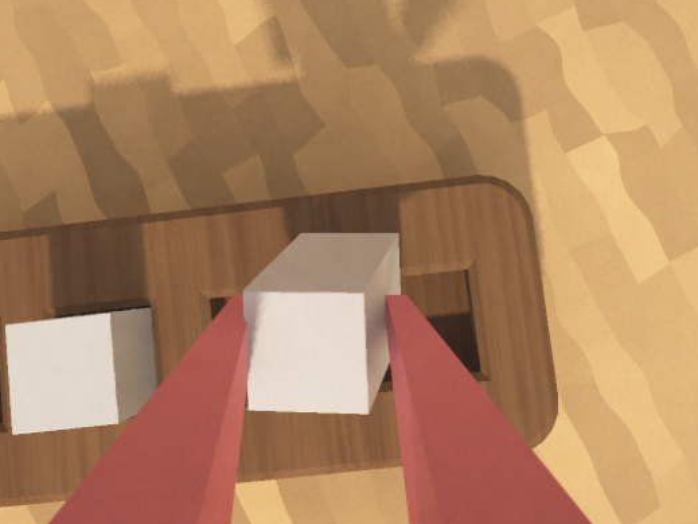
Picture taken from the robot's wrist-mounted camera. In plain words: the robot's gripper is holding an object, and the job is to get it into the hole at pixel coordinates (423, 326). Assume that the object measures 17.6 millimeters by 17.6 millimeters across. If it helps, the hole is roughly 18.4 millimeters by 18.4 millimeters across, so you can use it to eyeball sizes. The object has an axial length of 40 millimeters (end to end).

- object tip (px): [351, 281]
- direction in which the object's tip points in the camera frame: [0.19, -0.10, 0.98]
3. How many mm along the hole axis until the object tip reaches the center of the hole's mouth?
Unclear from nearly end-on: about 3 to 24 mm. A side view would help.
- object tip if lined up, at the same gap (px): [424, 327]
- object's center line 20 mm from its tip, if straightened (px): [344, 282]
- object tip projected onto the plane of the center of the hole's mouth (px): [353, 281]
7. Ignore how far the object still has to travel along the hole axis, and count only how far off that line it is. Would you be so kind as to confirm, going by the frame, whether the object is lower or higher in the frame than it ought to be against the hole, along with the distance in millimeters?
Higher, 8 mm
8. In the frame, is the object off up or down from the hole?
up
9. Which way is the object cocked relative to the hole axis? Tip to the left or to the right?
right
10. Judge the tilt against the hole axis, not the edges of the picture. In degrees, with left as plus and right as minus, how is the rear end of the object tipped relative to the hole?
+6.5°
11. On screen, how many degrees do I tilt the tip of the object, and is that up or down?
14.2°, down
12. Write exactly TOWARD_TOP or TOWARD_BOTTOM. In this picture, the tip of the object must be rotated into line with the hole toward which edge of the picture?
TOWARD_BOTTOM
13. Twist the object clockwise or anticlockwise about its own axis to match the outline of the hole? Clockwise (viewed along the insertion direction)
anticlockwise
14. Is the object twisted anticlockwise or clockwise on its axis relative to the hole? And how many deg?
6.0° clockwise
